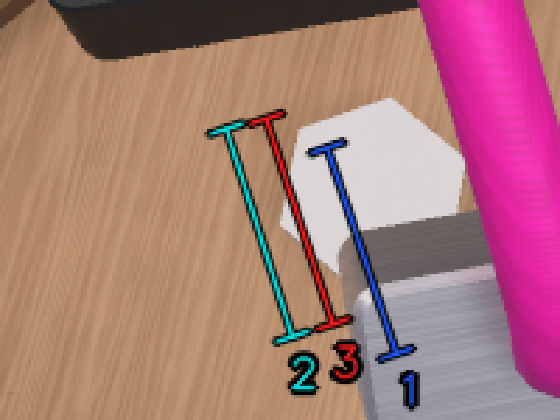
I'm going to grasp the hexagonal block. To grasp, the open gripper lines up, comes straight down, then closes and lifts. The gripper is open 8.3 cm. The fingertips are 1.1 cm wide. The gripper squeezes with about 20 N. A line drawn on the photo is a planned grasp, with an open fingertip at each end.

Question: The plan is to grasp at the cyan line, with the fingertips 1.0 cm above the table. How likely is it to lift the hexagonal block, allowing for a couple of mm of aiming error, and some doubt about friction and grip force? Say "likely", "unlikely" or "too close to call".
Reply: unlikely
